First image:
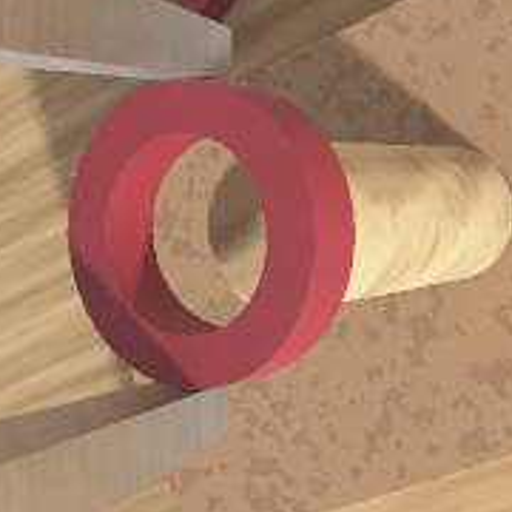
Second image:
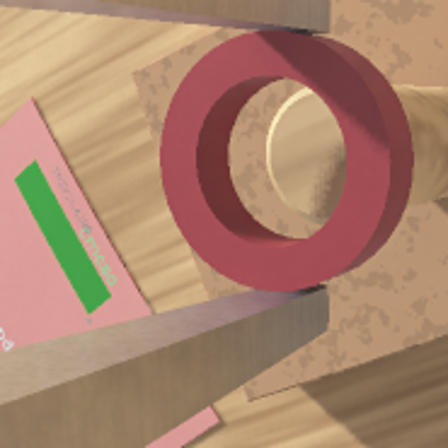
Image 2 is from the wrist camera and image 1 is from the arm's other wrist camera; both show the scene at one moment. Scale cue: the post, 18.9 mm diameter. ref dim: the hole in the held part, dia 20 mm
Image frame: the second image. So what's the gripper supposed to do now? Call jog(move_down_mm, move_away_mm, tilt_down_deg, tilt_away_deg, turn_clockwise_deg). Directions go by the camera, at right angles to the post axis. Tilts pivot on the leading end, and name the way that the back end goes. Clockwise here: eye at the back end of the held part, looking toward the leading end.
jog(0.0, 0.0, 0, 0, 0)
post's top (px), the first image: (270, 227)
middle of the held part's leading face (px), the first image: (228, 231)
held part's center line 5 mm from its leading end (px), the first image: (199, 233)
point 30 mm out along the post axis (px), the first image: (87, 242)
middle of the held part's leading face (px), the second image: (298, 158)
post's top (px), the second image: (325, 155)
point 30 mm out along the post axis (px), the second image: (206, 168)
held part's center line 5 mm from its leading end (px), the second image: (280, 160)
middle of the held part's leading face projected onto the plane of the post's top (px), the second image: (325, 155)
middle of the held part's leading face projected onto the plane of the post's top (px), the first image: (270, 227)
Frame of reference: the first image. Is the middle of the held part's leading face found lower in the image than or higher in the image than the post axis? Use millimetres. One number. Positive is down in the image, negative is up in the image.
0.0
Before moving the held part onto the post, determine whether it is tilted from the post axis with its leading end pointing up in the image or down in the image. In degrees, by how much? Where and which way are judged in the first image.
0°
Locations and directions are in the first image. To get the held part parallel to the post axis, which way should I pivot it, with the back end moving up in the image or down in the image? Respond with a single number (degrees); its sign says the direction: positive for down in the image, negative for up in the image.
0
